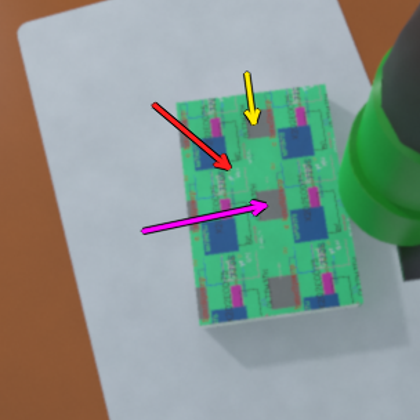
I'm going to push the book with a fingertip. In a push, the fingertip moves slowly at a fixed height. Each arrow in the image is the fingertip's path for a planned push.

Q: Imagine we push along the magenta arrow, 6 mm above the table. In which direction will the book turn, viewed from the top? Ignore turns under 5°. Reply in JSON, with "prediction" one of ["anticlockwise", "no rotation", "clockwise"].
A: {"prediction": "no rotation"}
